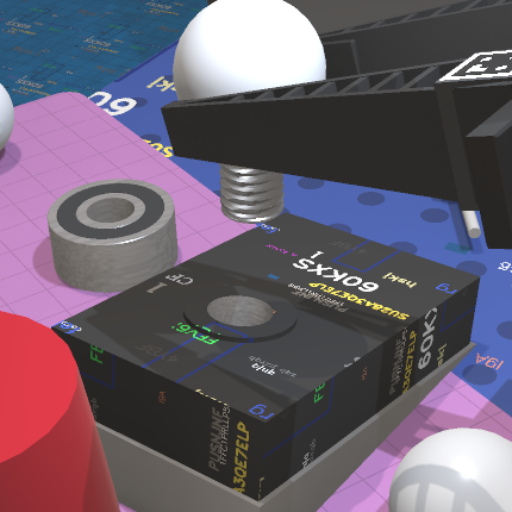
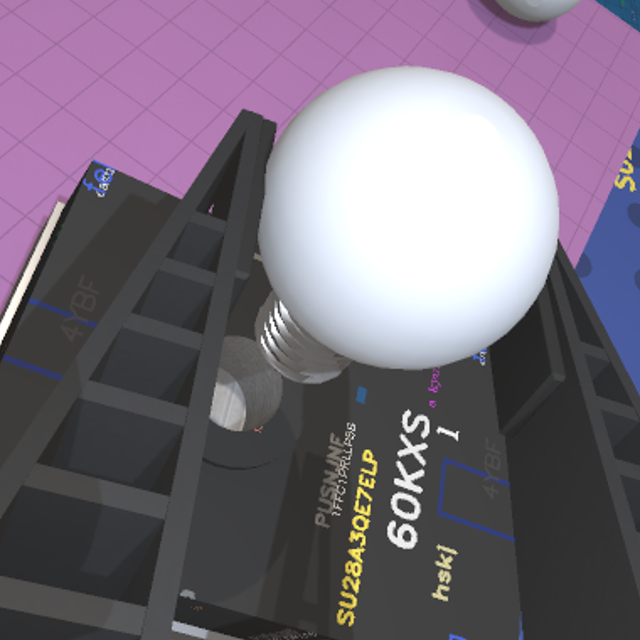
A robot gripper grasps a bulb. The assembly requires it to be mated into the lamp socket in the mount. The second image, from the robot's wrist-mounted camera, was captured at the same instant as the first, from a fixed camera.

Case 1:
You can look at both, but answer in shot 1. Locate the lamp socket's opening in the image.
(240, 310)
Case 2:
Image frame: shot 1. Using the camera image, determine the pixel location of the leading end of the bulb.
(252, 209)
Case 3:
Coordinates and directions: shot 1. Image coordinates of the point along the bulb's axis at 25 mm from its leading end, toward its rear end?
(250, 122)
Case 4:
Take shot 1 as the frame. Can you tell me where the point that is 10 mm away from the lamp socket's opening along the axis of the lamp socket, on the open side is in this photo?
(242, 278)
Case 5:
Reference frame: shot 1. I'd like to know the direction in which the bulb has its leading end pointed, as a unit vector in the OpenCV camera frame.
[0.06, 0.85, 0.53]
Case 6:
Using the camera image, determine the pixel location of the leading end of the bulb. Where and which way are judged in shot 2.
(303, 335)
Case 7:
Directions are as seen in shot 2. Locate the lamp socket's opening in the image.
(238, 382)
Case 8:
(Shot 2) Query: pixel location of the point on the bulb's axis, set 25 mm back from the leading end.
(364, 266)
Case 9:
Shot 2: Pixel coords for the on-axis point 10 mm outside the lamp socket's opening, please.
(261, 365)
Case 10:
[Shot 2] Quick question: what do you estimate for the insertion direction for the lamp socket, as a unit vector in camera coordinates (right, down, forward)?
[-0.53, 0.46, 0.71]
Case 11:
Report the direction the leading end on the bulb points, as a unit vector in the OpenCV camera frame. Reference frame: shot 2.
[-0.40, 0.52, 0.75]
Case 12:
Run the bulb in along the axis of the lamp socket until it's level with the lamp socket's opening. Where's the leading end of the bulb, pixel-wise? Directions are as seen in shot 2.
(224, 392)
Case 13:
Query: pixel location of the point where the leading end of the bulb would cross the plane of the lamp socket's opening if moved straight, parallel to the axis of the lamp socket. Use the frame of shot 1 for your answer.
(244, 316)
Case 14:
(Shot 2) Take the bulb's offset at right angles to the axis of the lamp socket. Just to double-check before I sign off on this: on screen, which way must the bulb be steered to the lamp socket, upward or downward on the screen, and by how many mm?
Upward, 2.5 mm
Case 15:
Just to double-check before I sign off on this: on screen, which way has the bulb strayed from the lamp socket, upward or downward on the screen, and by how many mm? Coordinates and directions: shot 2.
Downward, 2.5 mm
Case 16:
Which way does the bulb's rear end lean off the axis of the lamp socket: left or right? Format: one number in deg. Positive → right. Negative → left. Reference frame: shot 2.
-8
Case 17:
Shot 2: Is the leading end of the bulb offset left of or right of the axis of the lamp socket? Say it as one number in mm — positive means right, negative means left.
-2.6
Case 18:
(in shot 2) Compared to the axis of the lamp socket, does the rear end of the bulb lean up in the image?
Yes
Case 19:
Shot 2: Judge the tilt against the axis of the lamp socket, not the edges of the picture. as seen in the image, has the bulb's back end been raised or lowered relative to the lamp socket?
it's been raised.
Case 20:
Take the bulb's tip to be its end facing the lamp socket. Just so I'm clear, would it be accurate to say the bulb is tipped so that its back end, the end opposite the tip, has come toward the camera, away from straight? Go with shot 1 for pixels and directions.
Yes
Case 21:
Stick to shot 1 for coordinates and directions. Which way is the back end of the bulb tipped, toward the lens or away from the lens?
Toward the lens
